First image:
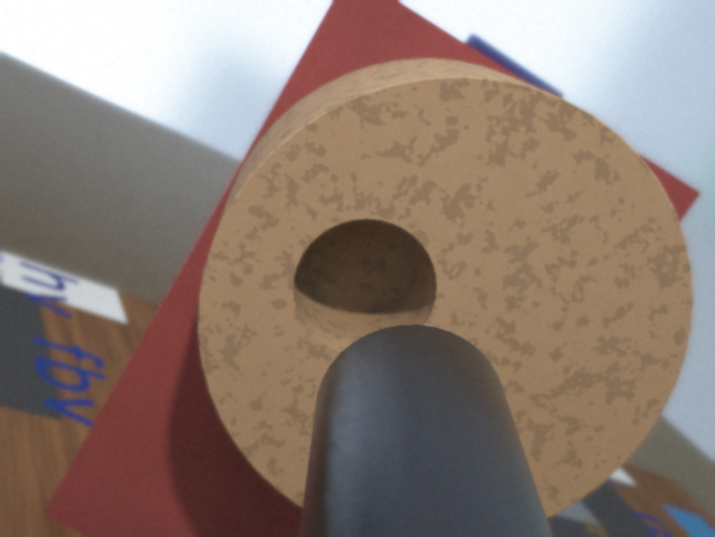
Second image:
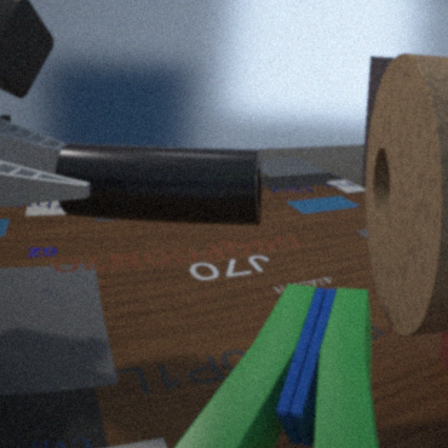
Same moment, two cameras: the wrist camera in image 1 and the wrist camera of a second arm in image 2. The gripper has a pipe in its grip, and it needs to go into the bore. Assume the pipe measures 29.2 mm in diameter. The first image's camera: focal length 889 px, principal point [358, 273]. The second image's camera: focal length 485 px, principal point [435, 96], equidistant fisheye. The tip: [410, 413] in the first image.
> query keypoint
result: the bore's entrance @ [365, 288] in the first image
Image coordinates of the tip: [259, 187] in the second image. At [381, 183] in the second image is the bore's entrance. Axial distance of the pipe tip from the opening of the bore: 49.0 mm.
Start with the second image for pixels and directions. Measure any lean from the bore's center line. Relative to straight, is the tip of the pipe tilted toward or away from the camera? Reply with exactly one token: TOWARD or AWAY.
TOWARD
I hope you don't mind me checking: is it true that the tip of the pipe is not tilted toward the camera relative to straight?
No
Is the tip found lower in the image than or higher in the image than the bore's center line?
lower
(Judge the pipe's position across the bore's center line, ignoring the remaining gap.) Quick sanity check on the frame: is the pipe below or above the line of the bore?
Below
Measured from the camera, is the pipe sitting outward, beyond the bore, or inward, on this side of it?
Inward
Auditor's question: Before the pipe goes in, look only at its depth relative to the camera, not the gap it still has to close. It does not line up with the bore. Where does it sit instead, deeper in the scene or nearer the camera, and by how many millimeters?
Nearer the camera, 4.5 mm
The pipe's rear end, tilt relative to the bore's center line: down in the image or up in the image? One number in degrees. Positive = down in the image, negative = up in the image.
1
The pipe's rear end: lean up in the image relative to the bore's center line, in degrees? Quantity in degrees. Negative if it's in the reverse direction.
-1
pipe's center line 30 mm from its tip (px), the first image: [421, 526]
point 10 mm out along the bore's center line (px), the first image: [368, 305]
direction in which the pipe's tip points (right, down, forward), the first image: [0.01, -0.30, 0.95]
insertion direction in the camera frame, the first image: [-0.06, -0.30, 0.95]
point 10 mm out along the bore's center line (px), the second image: [356, 183]
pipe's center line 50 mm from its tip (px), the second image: [136, 183]
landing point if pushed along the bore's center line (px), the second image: [383, 189]
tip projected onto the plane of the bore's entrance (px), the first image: [383, 305]
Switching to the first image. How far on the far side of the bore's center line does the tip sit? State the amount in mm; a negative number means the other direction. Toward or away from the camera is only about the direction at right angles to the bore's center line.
4.4
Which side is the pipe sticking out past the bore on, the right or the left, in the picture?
right
